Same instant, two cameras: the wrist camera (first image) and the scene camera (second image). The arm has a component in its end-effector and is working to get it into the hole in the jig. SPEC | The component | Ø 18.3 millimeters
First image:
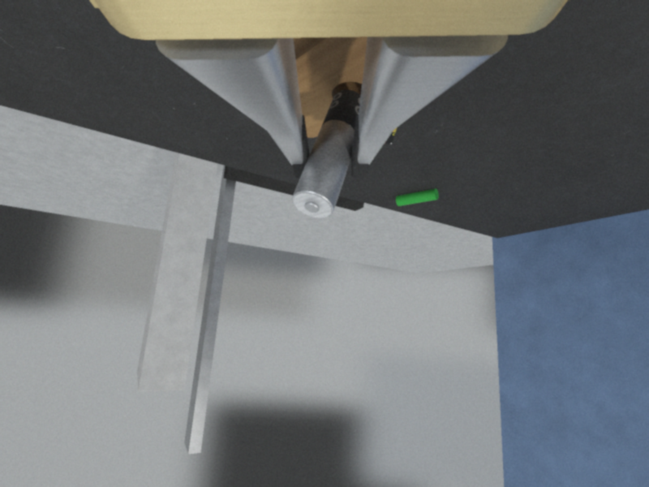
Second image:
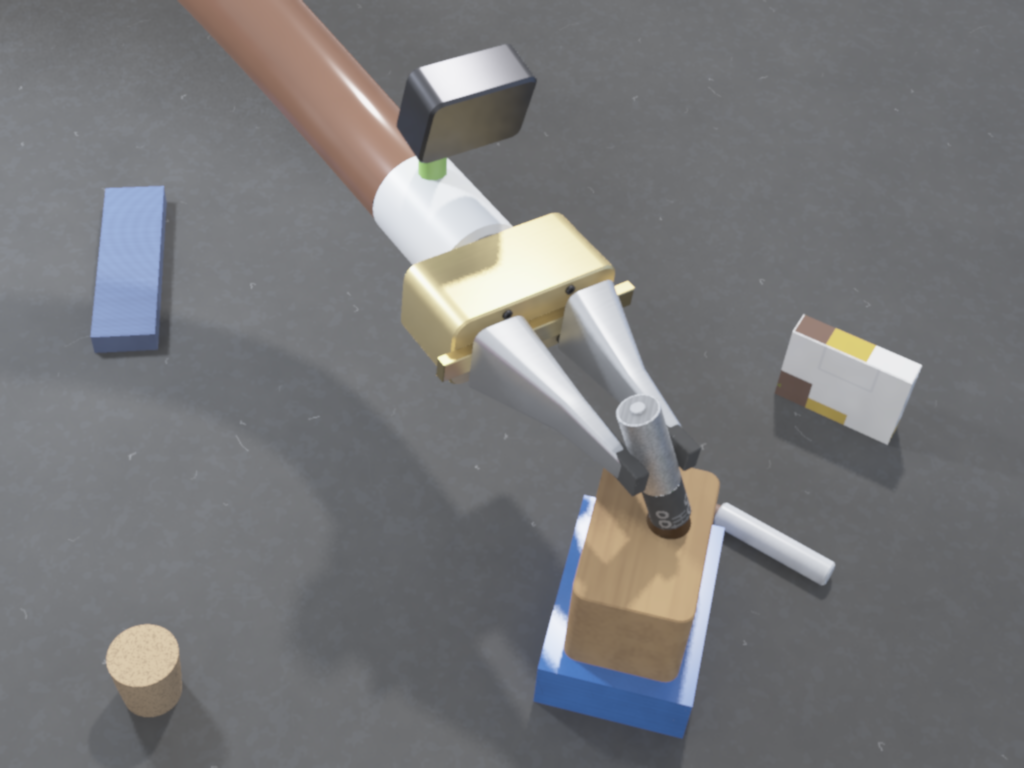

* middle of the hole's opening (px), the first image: [350, 94]
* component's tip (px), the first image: [349, 105]
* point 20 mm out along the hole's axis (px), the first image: [348, 129]
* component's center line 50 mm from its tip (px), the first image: [322, 179]
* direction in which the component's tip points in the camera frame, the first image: [0.28, -0.84, 0.46]
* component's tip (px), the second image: [670, 513]
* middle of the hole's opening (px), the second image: [668, 521]
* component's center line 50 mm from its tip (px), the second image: [646, 434]
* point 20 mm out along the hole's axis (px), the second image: [675, 493]
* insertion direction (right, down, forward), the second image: [-0.05, 0.66, 0.75]
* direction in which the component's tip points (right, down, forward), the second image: [0.28, 0.71, 0.65]
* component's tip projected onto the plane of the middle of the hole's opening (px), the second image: [668, 521]
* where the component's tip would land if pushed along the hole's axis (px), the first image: [350, 95]
